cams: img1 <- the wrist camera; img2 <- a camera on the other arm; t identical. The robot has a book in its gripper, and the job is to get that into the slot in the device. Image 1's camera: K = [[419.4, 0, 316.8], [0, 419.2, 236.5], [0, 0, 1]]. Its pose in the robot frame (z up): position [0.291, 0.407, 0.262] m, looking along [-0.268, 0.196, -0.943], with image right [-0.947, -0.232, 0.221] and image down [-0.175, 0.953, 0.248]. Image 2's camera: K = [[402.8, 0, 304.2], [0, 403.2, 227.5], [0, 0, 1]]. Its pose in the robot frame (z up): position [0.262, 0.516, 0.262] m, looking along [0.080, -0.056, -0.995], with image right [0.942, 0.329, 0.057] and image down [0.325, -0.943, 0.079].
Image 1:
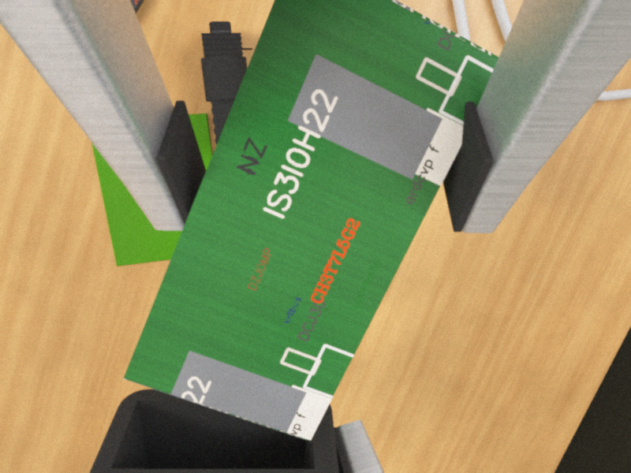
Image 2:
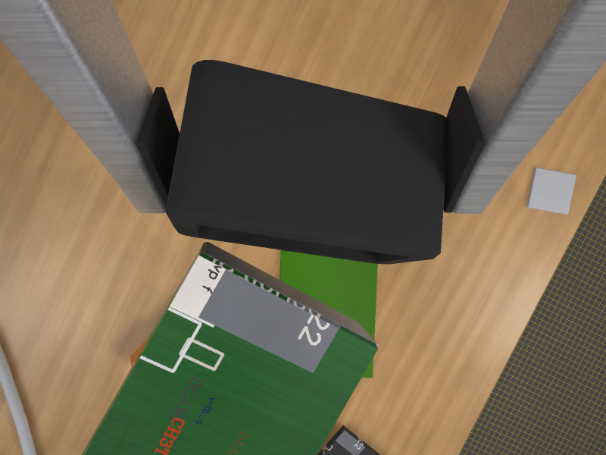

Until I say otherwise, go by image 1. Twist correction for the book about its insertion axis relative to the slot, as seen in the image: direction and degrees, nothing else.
counterclockwise 2°
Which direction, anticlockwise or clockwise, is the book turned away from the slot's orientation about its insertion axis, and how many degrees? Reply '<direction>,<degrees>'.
clockwise,2
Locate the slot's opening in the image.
(220, 432)
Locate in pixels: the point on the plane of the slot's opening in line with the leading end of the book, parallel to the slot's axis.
(224, 418)
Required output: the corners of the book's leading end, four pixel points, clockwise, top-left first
(147, 344), (303, 399), (307, 440), (125, 379)
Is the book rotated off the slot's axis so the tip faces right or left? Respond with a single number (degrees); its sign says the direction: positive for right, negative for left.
-22
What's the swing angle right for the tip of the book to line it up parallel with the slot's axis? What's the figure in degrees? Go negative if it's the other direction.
22
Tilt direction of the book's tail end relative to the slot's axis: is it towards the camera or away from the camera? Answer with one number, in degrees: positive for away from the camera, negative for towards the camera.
11
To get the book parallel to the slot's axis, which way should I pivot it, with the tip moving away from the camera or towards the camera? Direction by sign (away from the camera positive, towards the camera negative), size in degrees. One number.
11
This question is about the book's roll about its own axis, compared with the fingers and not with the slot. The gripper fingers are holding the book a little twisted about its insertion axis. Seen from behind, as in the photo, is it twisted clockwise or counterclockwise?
Counterclockwise
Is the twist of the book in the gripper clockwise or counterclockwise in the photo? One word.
counterclockwise
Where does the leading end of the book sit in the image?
(224, 390)
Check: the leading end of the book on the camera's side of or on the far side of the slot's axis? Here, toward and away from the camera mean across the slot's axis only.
far side
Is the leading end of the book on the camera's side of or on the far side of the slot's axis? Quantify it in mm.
far side, 5.4 mm
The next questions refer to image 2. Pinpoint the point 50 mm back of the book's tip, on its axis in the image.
(208, 430)
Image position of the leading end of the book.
(289, 290)
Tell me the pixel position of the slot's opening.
(300, 246)
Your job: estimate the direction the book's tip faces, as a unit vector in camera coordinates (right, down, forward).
[0.50, -0.87, 0.00]
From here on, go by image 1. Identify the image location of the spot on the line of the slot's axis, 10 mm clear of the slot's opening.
(220, 411)
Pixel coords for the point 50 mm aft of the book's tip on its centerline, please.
(285, 255)
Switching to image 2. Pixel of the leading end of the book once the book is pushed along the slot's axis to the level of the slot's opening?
(294, 247)
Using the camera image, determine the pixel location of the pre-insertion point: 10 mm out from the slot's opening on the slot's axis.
(296, 279)
